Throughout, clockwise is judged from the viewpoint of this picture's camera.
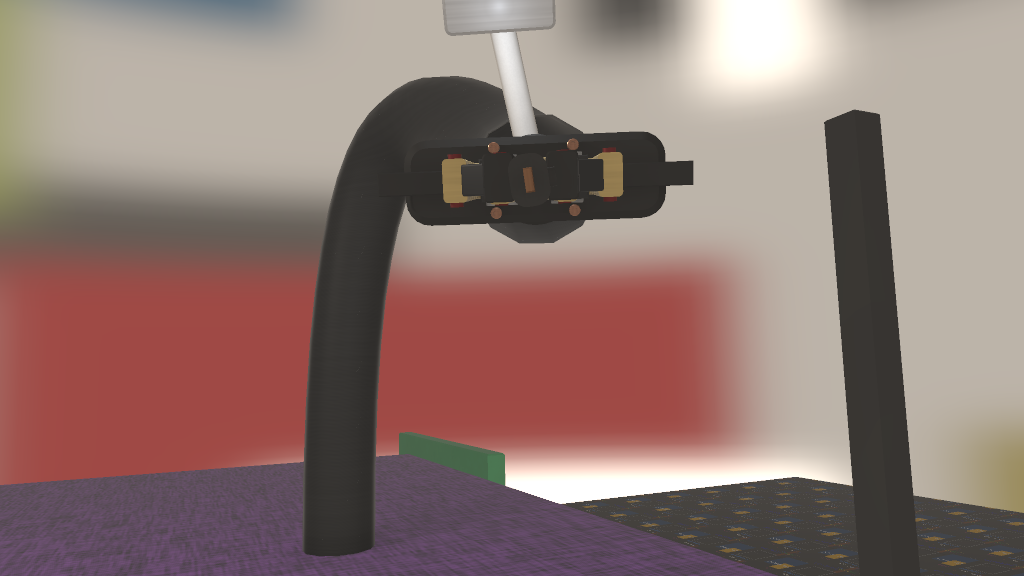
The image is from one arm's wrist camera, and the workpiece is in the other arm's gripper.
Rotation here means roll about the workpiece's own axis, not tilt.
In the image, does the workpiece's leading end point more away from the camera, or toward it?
Toward
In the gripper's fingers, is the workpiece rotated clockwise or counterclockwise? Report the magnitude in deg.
Counterclockwise, 6°
